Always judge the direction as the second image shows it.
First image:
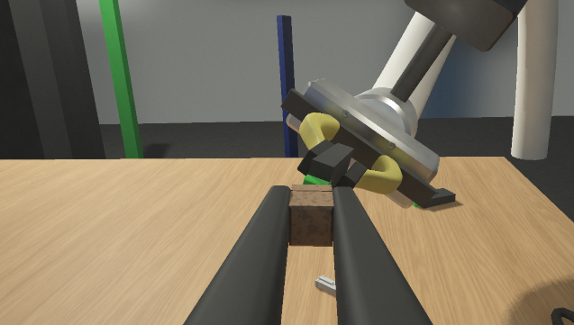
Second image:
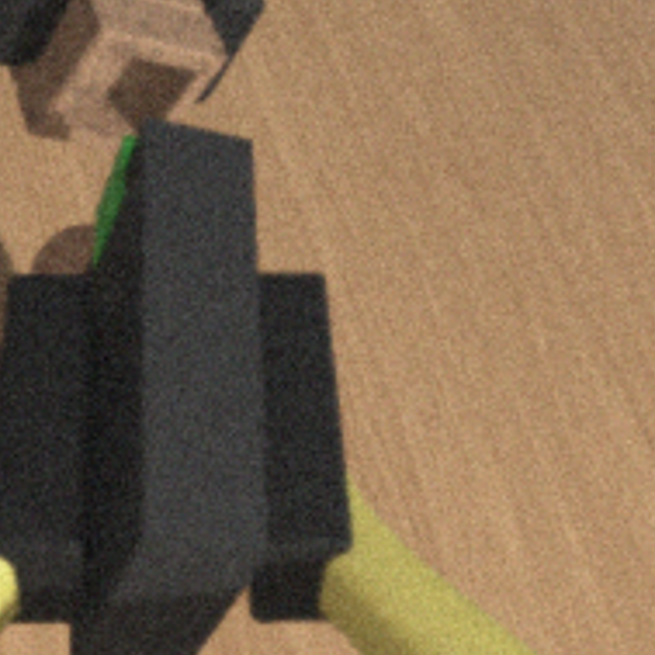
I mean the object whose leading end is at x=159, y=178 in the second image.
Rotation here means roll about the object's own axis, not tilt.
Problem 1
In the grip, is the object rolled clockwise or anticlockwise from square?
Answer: clockwise

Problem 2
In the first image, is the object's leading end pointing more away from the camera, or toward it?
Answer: toward

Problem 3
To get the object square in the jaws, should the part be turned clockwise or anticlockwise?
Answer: anticlockwise
